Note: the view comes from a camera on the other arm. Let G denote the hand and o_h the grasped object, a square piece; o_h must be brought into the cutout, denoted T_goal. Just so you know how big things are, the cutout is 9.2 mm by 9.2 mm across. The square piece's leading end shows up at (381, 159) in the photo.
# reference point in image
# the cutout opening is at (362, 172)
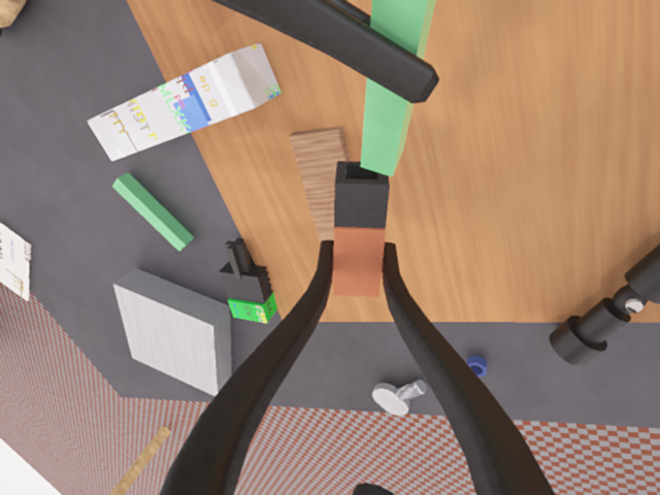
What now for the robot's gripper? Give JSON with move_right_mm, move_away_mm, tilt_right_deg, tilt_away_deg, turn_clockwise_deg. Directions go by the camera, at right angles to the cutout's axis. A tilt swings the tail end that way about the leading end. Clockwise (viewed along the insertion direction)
{"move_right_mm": -5.1, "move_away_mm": 12.4, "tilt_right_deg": -1, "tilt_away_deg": 30, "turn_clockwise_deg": -19}

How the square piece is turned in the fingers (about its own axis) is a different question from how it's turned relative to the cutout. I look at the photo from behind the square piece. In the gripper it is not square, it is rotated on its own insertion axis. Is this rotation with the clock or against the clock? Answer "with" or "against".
with
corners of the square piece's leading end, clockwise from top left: (371, 141), (403, 151), (392, 177), (360, 167)
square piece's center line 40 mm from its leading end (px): (403, 12)
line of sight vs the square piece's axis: 36 degrees
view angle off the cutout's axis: 64 degrees
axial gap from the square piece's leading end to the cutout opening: 9.7 mm
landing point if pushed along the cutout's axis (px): (379, 193)
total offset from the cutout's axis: 13.3 mm
